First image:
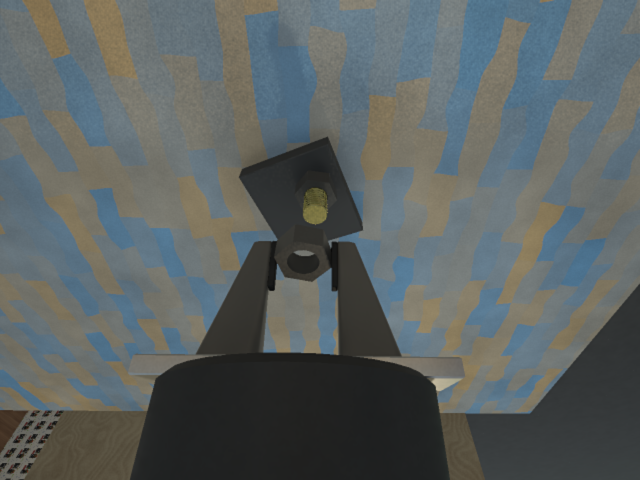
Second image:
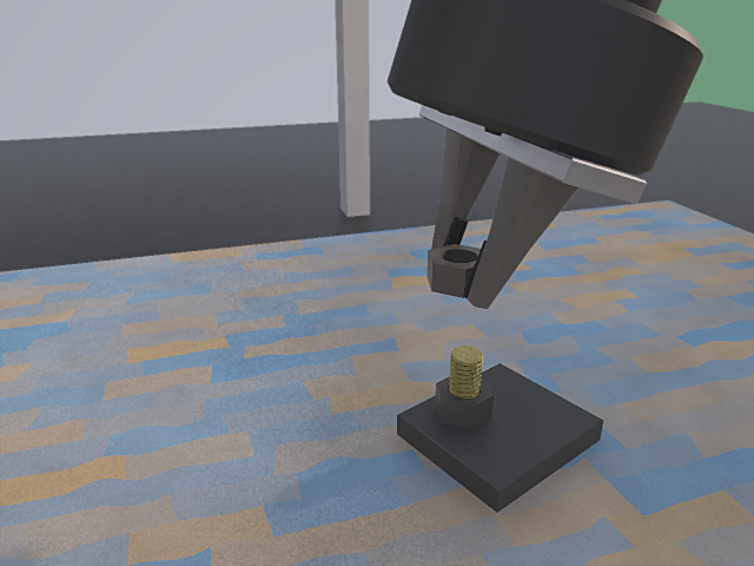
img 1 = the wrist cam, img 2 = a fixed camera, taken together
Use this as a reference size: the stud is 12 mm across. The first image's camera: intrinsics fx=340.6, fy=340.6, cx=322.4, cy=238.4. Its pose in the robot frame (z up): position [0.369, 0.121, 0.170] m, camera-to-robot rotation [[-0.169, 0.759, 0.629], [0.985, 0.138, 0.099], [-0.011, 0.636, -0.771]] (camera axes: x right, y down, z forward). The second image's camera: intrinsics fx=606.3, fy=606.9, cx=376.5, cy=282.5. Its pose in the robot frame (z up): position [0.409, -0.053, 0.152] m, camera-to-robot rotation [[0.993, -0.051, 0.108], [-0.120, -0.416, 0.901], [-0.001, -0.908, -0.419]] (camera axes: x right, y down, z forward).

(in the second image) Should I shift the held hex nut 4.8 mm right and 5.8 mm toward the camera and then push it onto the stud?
Not yet. That move goes the wrong way. Shift the held hex nut 4.8 mm right and 5.8 mm away from the camera. Then guide it straight on.

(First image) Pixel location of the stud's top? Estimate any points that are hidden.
[314, 215]

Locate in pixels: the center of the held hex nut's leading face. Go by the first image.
[304, 244]

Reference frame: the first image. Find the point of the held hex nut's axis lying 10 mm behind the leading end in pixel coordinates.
[303, 262]

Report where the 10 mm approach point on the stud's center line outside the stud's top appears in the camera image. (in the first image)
[314, 227]

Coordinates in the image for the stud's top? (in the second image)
[466, 353]

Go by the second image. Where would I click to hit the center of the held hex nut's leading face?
[457, 284]

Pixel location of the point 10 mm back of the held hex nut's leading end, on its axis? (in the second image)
[459, 256]

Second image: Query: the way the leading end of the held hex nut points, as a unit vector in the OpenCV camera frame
[0.00, 0.91, 0.42]

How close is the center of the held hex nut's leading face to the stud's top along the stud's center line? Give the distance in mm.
30.1 mm

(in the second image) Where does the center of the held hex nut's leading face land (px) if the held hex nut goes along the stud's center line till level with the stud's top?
[452, 360]

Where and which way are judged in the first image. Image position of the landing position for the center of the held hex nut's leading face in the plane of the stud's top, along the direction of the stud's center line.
[308, 203]

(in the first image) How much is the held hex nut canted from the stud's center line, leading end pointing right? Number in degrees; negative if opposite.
0

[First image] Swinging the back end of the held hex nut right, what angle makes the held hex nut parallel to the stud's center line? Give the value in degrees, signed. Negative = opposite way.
0
